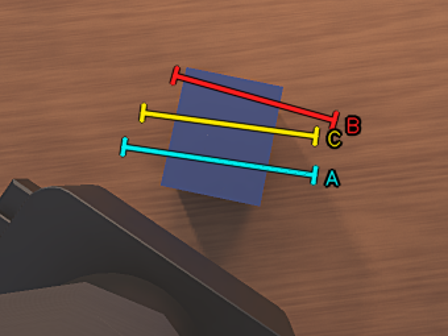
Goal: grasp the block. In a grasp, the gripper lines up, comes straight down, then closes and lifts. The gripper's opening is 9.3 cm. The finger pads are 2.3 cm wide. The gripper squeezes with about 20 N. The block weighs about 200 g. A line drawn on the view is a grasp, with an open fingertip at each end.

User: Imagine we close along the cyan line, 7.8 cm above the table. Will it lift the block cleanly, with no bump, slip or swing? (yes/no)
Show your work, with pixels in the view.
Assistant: Open fingertips: [123, 146] and [314, 175]
Way in: clear.
Between the pads: nothing. They close 0.2 cm short of it.
Answer: no
